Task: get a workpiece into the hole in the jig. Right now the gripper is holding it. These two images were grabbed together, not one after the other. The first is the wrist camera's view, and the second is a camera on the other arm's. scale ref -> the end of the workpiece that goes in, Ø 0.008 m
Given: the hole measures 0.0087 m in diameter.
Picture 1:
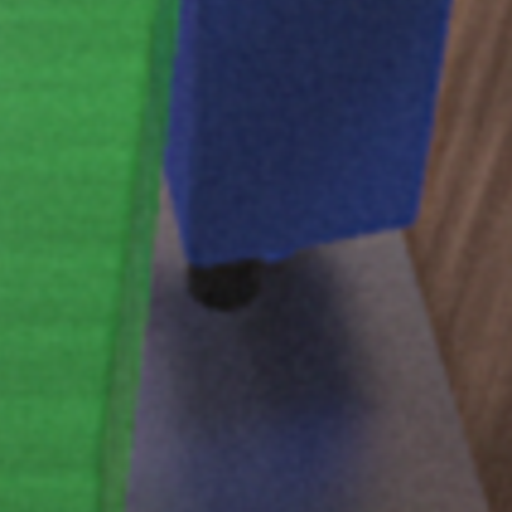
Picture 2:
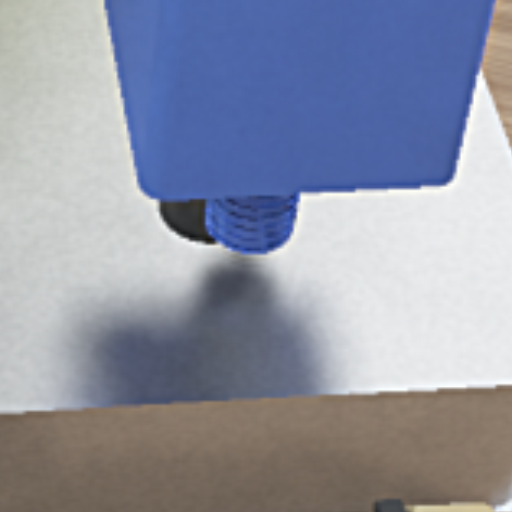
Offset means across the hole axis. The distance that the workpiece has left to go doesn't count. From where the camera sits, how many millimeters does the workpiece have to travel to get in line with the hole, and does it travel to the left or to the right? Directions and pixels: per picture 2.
4 mm, to the left
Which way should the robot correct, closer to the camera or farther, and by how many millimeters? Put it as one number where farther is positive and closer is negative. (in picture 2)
+5 mm
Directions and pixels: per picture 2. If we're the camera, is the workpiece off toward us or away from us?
toward us
